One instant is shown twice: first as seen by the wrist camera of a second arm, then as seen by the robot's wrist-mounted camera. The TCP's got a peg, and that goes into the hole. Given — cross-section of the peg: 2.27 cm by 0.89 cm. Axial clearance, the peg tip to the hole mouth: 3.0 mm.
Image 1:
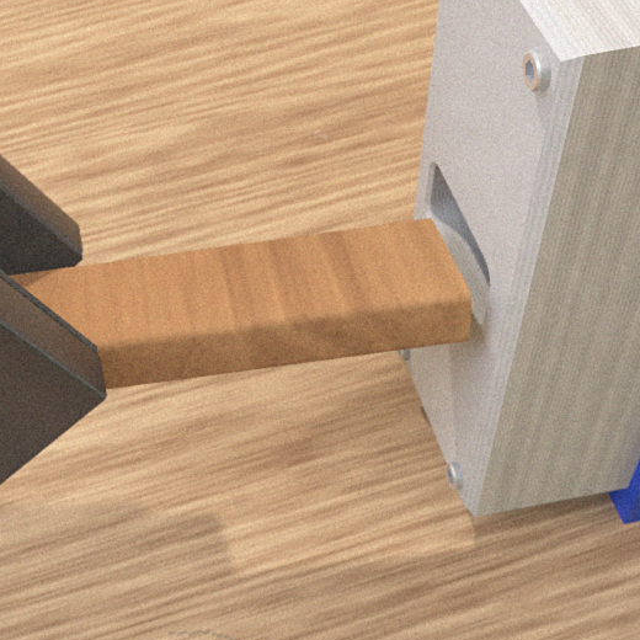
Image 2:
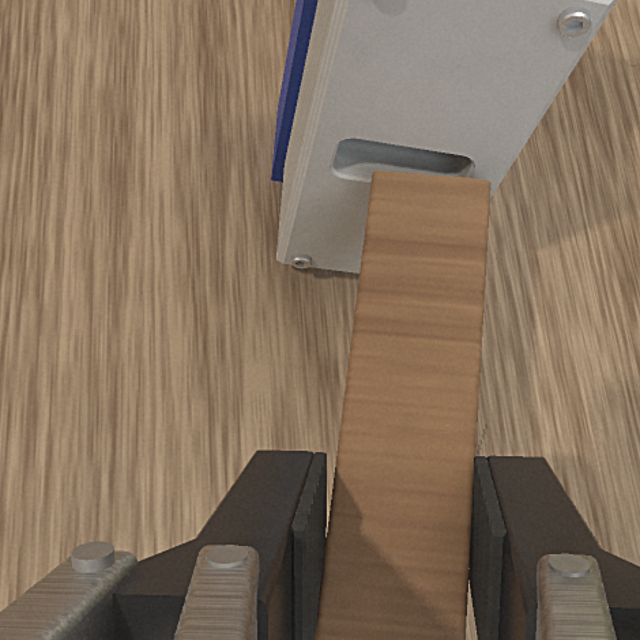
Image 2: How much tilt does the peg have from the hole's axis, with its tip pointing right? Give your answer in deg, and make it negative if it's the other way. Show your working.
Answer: Tip at (430, 188)
50 mm back along its center line: (408, 436)
If it were straight, that would be at (430, 438)
The difference has a component of 21.9 px left
At about 5.91 px/mm, that's 21.9 / 5.91 = 3.7 mm
Its rear end leans asin(3.7 / 50) = 4° that way, so its tip points right
So: +4
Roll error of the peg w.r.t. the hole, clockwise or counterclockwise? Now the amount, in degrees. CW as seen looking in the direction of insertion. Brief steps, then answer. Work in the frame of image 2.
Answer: Across its tip, its midline runs from (372, 183) to (489, 192)
Matched to the hole, that would run from (373, 175) to (486, 200)
So it's rolled about 14° counterclockwise
So: 14° counterclockwise
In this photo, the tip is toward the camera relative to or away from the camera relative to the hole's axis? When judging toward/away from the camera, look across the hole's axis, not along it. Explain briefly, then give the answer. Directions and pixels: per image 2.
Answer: Image 2: tip at (430, 188), hole at (401, 167)
Image 1: tip at (448, 277), hole at (455, 241)
Let g be the gap along the axis, d the offset away from image 2's camera, and s the offset to the right in image 2
s ≈ 5.6 mm
In image 2 it looks 3.8 mm out along the axis: 0.82 g + 0.57 d - 0.01 s = 3.8
In image 1 it looks 5.1 mm across the axis (down is positive): 0.84 d + 0.55 s = 5.1
Solving: g = 3.0 mm, d = 2.4 mm
So: away
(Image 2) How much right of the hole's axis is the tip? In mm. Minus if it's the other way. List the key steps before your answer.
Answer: Tip at (430, 188), hole at (401, 167)
Gap along the axis ≈ 3.0 mm
Pushed straight in, it lands at (430, 174)
Its miss has a component of 28.9 px right
Scale that way ≈ 5.16 px/mm
Offset = 28.9 / 5.16 = 5.6 mm
So: +5.6
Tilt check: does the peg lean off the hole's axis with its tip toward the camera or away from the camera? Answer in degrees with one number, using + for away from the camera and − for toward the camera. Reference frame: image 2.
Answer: 0
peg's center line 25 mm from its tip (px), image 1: (284, 299)
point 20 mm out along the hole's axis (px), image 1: (329, 264)
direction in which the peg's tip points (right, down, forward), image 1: [0.99, -0.13, -0.02]
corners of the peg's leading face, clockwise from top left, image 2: (371, 170), (491, 179), (486, 205), (373, 196)
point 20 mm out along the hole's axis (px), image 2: (400, 259)
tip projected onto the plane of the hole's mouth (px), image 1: (468, 273)
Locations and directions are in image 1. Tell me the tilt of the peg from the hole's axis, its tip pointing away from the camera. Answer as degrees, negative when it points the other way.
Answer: -3
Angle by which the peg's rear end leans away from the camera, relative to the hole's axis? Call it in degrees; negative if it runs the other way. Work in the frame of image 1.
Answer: +3
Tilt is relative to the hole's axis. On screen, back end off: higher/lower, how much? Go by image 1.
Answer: Higher, 3°
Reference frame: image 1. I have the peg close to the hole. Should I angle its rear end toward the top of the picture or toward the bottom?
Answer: Bottom
